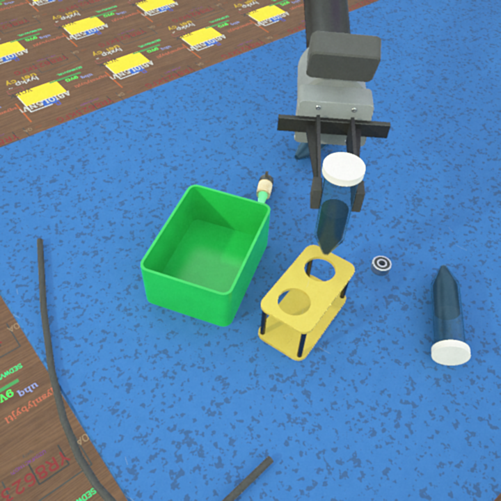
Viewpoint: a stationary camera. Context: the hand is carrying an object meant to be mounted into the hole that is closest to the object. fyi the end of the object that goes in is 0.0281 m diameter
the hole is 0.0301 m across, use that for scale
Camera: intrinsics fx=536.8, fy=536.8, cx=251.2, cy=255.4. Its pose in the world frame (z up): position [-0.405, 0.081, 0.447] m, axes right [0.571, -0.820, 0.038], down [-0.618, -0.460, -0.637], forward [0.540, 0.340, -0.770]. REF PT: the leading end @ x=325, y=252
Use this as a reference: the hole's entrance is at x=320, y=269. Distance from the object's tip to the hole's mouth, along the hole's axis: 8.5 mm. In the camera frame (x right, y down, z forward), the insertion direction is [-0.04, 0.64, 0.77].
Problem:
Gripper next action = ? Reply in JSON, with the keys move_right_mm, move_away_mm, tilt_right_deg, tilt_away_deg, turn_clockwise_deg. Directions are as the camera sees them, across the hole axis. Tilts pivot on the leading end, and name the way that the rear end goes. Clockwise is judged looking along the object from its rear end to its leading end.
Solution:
{"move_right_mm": -1.9, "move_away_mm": -14.2, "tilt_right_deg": 0, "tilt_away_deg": 0, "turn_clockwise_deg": 0}

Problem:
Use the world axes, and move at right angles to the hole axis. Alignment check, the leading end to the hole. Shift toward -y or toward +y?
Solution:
-y

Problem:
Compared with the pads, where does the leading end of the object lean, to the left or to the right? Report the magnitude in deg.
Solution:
0°

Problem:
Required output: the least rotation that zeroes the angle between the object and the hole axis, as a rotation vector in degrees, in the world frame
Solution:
[0, 0, 0]

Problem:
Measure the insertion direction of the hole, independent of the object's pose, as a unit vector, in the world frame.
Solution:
[0.00, 0.00, -1.00]

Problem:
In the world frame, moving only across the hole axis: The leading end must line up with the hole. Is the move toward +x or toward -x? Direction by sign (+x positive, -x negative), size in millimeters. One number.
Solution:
-14.0

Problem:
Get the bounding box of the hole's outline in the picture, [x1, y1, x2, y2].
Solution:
[304, 256, 335, 281]

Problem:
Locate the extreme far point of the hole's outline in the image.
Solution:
x=322, y=257

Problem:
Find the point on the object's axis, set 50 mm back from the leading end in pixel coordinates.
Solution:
x=333, y=215

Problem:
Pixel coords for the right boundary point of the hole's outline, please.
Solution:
x=335, y=272

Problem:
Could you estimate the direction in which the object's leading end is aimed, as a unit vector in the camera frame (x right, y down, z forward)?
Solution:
[-0.03, 0.64, 0.76]

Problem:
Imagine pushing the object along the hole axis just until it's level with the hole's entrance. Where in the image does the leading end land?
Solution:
x=324, y=258
